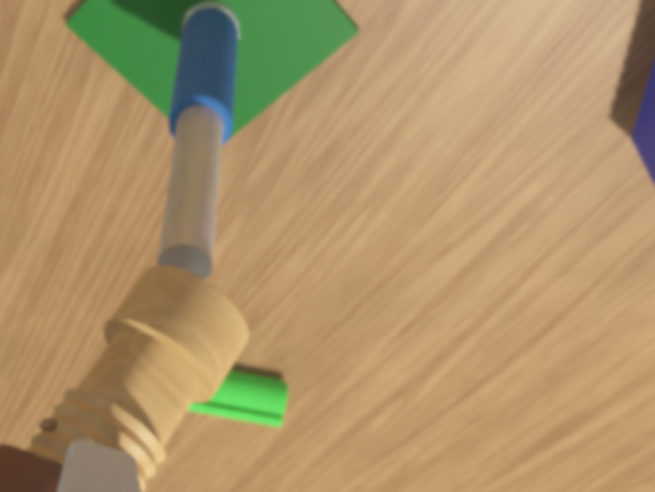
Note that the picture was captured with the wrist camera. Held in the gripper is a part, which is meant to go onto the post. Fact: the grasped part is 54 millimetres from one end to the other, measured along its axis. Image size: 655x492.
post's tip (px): (184, 265)
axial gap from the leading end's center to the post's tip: 9.4 mm
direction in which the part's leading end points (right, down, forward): [0.51, -0.77, 0.39]
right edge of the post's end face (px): (212, 268)
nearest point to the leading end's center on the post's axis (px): (180, 301)
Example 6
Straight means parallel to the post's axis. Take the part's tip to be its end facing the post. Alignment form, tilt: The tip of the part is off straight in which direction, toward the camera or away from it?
The tip is off straight by 15.3° toward the camera.
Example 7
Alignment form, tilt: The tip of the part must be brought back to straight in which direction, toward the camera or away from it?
The tip must be brought back 15.3° away from the camera.
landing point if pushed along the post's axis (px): (197, 272)
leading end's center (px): (194, 308)
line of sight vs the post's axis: 41.5°
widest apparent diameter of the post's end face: 56 px
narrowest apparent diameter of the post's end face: 42 px
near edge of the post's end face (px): (186, 244)
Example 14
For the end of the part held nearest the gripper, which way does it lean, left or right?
left
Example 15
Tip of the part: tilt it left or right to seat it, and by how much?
Left by 25.4°
